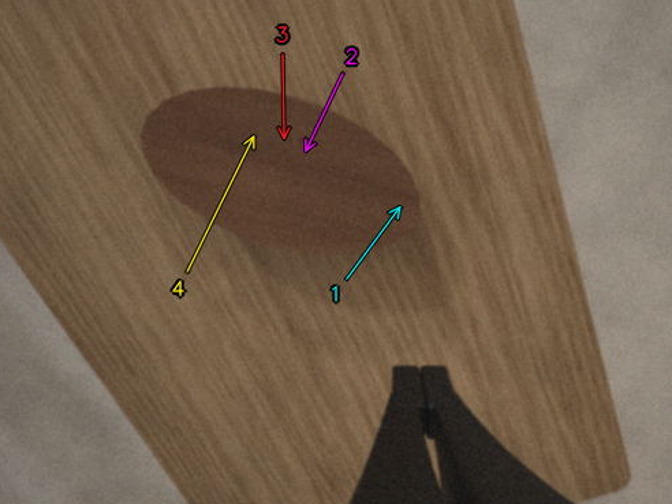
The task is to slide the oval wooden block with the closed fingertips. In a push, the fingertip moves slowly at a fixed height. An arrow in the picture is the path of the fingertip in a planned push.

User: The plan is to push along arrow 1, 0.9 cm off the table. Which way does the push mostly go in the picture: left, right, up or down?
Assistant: up

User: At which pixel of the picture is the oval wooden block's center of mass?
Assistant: [291, 175]

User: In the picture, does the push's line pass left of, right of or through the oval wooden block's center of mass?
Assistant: Right of it

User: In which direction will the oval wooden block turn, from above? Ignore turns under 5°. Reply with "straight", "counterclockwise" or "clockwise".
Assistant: counterclockwise
